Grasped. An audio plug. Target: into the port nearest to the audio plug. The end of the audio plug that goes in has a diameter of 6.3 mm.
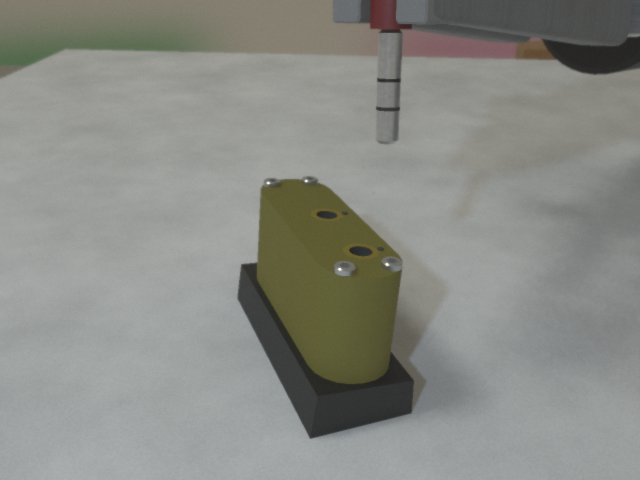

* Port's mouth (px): (360, 251)
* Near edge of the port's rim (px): (360, 256)
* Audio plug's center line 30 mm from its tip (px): (390, 29)
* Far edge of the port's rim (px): (361, 246)
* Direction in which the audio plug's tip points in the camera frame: [-0.01, 0.95, 0.30]
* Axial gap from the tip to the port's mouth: 31 mm
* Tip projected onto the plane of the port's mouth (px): (374, 244)
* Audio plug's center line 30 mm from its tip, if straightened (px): (400, 30)
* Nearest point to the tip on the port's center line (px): (372, 147)
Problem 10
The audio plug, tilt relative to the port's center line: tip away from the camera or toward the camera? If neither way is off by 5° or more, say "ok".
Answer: Toward
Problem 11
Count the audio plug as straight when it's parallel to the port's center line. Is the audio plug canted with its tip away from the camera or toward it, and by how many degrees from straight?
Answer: Tip toward the camera, 6°
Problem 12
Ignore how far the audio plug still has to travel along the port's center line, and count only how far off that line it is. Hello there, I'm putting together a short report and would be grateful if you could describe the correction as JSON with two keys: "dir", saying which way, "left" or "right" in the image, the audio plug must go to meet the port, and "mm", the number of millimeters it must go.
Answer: {"dir": "left", "mm": 4}
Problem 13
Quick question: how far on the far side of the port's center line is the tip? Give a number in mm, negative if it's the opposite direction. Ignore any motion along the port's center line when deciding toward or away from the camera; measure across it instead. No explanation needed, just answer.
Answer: 6
